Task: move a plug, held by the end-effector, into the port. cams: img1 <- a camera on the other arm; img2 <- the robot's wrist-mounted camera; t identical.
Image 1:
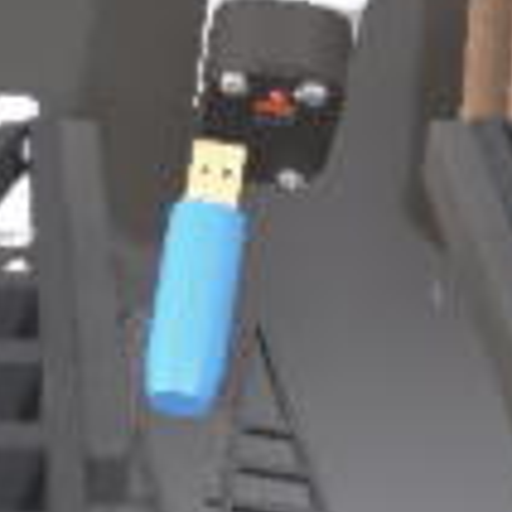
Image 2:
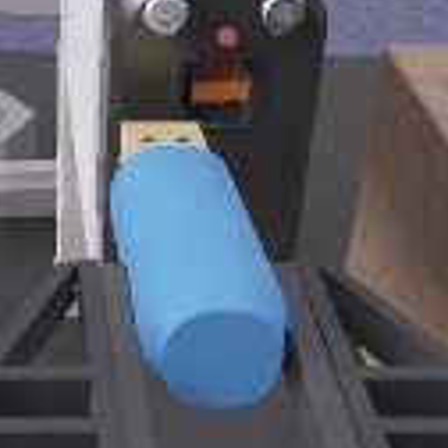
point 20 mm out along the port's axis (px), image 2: (251, 183)

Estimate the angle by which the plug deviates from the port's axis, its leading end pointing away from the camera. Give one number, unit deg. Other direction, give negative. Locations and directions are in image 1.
8.4
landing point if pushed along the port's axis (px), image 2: (149, 123)
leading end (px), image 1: (218, 155)
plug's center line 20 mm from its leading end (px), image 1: (201, 258)
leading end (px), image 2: (157, 154)
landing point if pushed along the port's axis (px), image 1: (224, 115)
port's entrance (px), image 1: (272, 113)
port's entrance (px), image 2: (221, 94)
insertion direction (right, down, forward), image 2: [0.00, -0.59, 0.81]

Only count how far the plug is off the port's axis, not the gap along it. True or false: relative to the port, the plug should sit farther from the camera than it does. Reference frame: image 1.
False
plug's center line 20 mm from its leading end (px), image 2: (180, 226)

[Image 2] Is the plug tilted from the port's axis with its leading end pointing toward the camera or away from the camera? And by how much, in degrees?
8.1 degrees away

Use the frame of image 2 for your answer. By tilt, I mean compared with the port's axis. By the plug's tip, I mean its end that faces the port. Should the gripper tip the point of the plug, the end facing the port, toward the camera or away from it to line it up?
Toward the camera
